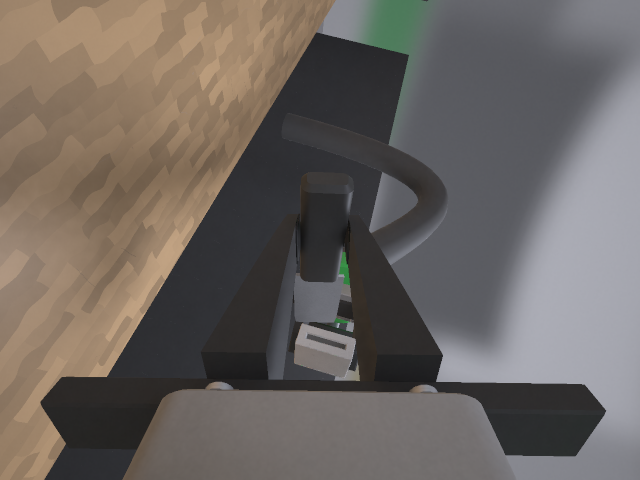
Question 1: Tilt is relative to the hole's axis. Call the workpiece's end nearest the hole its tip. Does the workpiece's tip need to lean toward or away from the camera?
It needs to lean toward the camera.

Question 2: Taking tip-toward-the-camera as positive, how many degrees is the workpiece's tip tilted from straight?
-3 degrees

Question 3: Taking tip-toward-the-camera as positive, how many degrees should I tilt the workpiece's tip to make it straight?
3 degrees

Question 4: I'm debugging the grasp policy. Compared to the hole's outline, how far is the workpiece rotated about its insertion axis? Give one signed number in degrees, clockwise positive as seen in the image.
-15°

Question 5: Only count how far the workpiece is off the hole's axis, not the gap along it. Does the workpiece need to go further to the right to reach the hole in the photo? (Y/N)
Y

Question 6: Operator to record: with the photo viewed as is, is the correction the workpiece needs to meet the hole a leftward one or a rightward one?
Rightward

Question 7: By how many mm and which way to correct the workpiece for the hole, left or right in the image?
9 mm right
